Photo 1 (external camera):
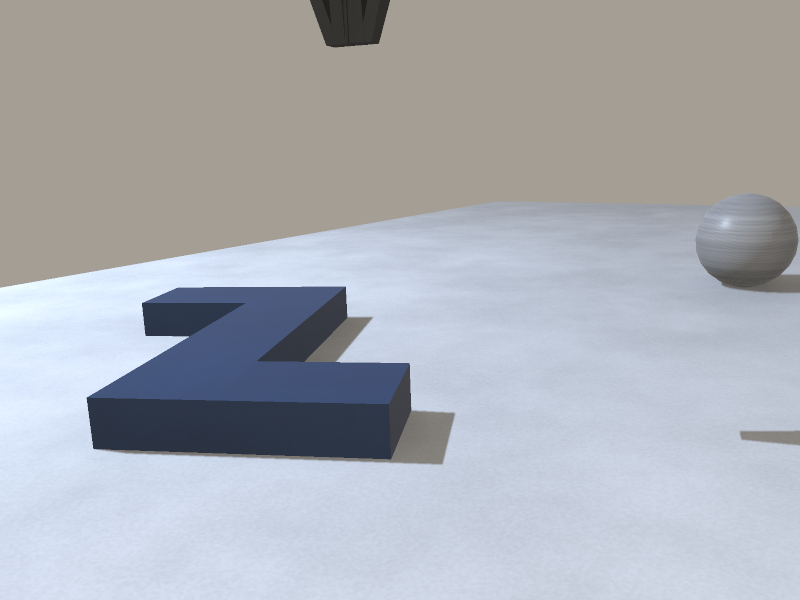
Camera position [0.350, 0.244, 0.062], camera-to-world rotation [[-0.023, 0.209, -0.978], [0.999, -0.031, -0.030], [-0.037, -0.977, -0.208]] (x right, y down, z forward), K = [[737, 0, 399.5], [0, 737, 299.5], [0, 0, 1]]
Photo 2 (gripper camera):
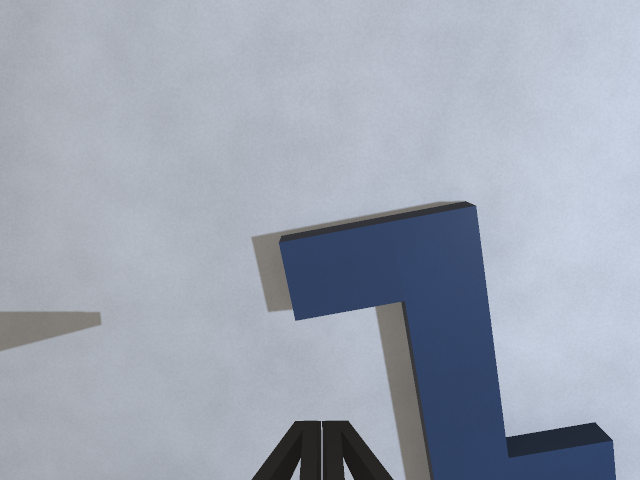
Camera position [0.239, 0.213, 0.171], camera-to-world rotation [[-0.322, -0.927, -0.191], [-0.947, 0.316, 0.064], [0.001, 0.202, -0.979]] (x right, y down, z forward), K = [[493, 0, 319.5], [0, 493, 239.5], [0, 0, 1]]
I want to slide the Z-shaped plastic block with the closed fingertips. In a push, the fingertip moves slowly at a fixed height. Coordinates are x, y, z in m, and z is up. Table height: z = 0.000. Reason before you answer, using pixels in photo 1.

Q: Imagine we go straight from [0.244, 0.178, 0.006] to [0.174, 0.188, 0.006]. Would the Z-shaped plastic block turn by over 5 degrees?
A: Center of mass: [251, 346]
Path: [16, 521] to [202, 380]
Looking along the push, its line passes 0.001 m left of the center of mass.
That leaves almost no lever to turn it.
Answer: No
